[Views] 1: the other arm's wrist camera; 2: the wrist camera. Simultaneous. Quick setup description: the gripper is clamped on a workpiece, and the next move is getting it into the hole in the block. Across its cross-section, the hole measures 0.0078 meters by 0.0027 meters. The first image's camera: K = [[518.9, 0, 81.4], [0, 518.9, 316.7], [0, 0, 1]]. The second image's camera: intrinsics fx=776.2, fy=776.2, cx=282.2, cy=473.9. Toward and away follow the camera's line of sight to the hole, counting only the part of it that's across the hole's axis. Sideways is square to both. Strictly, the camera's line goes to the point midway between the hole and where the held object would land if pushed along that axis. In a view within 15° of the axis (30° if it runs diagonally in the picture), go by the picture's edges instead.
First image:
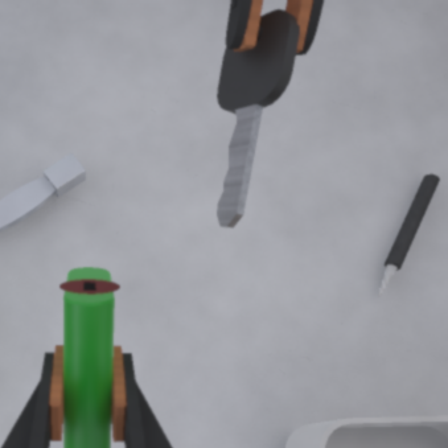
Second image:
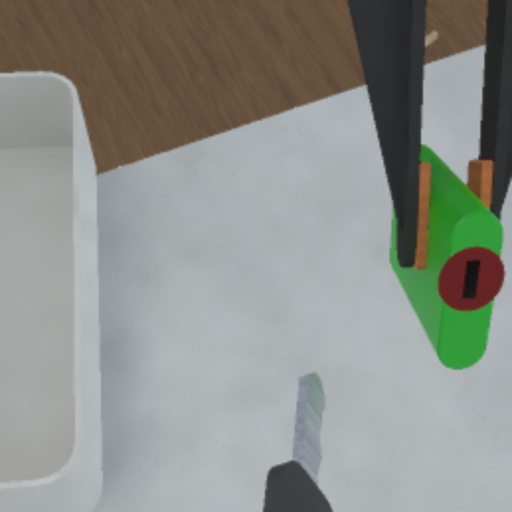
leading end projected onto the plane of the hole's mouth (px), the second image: x=308, y=352
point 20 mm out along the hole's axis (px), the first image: x=90, y=191
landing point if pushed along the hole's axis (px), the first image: x=222, y=273

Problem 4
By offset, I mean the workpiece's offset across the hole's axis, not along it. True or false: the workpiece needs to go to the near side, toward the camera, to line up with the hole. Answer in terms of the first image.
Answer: True
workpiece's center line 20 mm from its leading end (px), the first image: x=242, y=140
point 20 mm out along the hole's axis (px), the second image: x=501, y=322
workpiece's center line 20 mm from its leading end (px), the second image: x=308, y=453
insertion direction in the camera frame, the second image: [-0.07, -0.58, 0.81]
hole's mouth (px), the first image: x=89, y=286

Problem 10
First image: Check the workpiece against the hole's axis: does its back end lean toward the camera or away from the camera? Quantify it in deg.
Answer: 13.9 degrees away
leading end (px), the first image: x=226, y=227

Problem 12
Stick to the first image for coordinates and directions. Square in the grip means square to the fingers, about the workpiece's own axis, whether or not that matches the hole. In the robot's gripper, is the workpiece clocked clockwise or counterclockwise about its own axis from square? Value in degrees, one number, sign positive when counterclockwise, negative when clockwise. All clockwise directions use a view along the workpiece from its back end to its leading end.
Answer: 27.7
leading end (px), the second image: x=313, y=377
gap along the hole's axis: 11.0 mm
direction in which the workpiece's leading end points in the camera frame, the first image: [-0.15, 0.98, 0.09]
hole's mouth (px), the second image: x=471, y=279

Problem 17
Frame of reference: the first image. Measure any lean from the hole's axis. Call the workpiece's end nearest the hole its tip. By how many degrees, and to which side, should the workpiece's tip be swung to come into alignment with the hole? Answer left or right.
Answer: 6.4 degrees, right

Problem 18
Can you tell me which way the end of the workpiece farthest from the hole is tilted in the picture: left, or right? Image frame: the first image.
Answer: Right

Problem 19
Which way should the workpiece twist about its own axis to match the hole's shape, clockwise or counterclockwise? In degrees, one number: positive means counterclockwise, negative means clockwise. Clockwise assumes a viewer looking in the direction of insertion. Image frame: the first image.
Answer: -28.0
